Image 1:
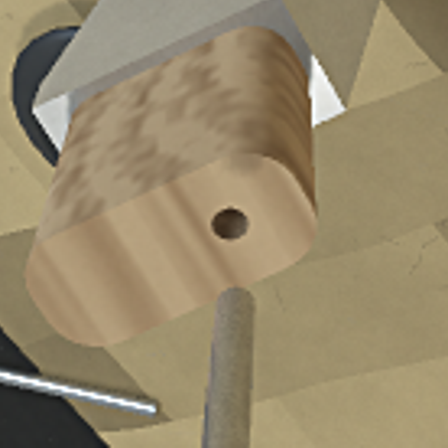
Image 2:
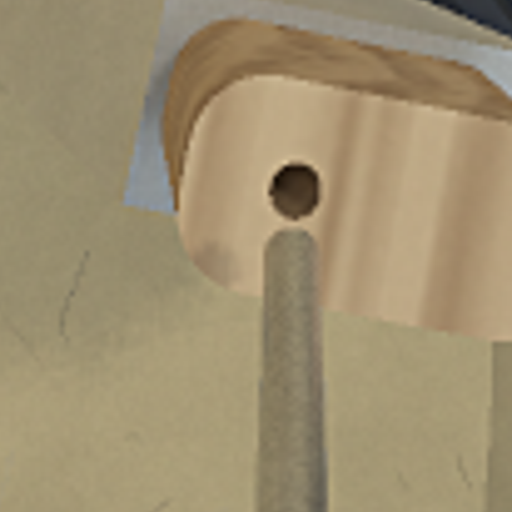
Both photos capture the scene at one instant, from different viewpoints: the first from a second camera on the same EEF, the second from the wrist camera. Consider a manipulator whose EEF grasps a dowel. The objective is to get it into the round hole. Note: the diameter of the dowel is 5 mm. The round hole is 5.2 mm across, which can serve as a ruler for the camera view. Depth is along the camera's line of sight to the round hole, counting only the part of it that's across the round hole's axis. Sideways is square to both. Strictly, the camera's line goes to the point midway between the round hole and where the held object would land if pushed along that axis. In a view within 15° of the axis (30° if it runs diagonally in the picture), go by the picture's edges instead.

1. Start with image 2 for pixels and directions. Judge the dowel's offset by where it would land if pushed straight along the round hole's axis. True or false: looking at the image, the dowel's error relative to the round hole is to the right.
False
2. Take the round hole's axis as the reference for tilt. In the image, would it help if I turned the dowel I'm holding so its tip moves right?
No
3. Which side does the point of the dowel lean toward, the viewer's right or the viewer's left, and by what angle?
The viewer's right, 11°
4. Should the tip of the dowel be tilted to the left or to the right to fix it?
The tip should be tilted to the left.
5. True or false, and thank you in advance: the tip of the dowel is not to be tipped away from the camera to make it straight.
False
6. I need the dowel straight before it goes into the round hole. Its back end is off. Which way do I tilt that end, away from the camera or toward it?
Toward the camera.
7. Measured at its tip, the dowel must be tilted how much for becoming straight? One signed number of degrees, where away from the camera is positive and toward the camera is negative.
+6°
